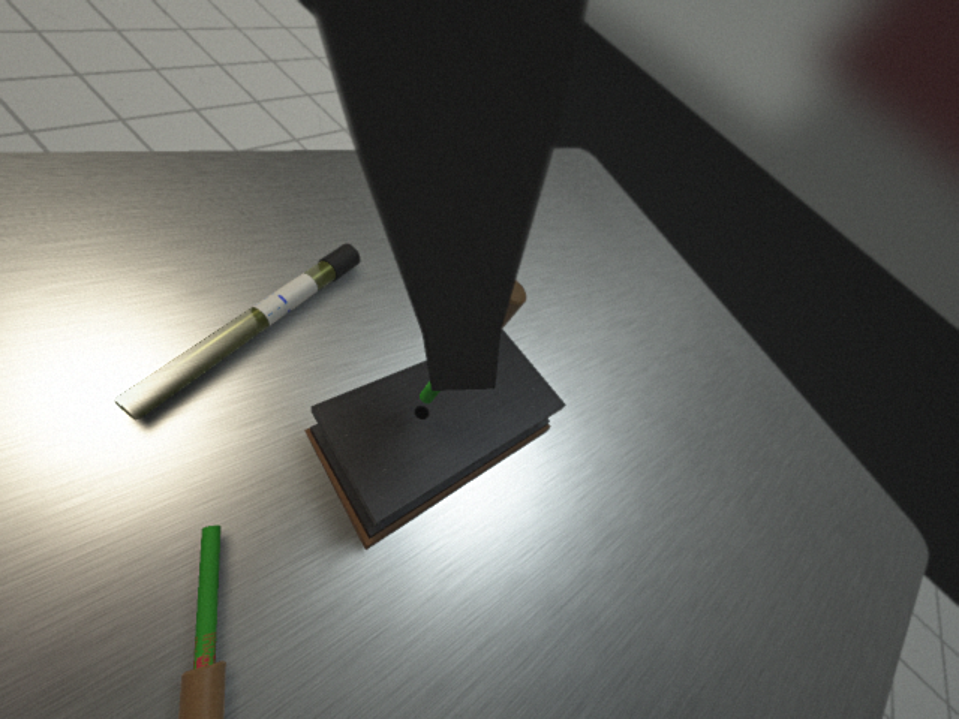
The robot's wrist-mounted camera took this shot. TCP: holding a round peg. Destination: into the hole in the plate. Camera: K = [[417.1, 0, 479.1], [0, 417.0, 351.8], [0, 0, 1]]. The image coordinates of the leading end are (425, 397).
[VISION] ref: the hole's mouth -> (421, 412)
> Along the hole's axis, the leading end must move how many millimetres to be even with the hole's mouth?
11.4 mm

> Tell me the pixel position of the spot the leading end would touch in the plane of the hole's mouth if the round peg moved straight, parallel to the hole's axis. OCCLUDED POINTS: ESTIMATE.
(418, 415)

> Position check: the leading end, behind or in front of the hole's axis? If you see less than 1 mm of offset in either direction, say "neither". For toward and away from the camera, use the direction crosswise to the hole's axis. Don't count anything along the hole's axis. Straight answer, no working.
in front

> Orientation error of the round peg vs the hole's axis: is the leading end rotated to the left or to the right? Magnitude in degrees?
Hard to tell from this view: probably between 26° left and 1° right. I'd look again from closer, or from another side.

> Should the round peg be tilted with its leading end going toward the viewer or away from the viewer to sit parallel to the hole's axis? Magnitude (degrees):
Unclear from this view: probably between 2° toward and 30° away. A closer look or another angle would help.

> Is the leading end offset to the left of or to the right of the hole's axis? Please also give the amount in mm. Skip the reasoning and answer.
left, 0.7 mm
